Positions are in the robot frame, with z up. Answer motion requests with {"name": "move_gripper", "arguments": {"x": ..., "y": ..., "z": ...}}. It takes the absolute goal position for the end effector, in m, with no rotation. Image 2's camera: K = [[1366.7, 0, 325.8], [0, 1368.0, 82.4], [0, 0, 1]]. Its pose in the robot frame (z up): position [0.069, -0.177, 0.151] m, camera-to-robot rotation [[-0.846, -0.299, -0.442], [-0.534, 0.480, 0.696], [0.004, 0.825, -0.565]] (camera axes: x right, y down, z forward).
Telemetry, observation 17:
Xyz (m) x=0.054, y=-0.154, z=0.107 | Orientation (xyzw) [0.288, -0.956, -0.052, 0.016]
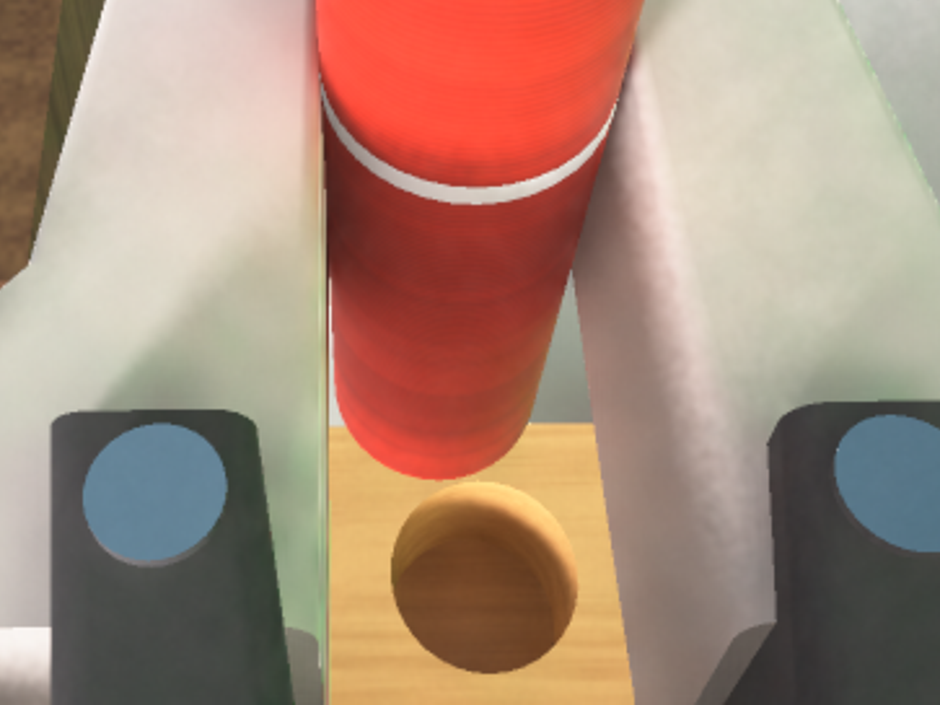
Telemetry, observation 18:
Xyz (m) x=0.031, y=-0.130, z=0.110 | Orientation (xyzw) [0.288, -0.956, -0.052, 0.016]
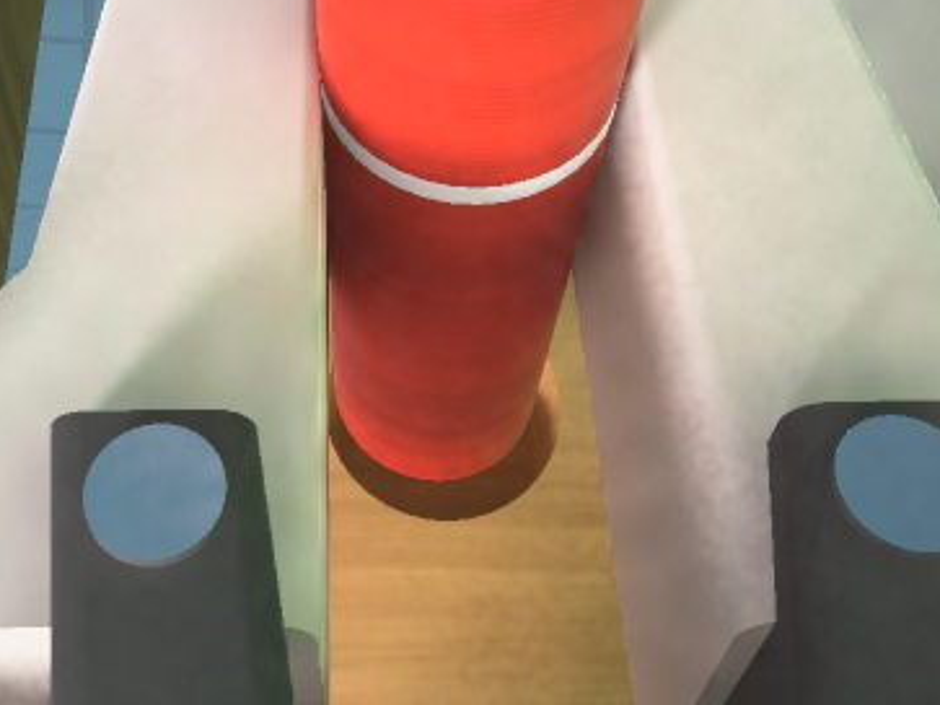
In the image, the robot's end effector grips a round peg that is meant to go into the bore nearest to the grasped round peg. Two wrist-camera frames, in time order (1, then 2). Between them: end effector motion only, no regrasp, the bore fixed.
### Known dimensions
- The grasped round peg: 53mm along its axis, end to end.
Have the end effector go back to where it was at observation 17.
{"name": "move_gripper", "arguments": {"x": 0.054, "y": -0.154, "z": 0.107}}
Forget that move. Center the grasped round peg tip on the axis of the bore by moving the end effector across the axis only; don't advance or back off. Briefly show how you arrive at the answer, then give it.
Now at x=0.031, y=-0.130, z=0.110
Move by x=-0.001, y=0.000, z=0.000
x: 0.031 - 0.001 = 0.030
y: -0.130 + 0.000 = -0.130
z: 0.110 + 0.000 = 0.110
Answer: {"name": "move_gripper", "arguments": {"x": 0.030, "y": -0.130, "z": 0.110}}
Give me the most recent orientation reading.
[0.288, -0.956, -0.052, 0.016]
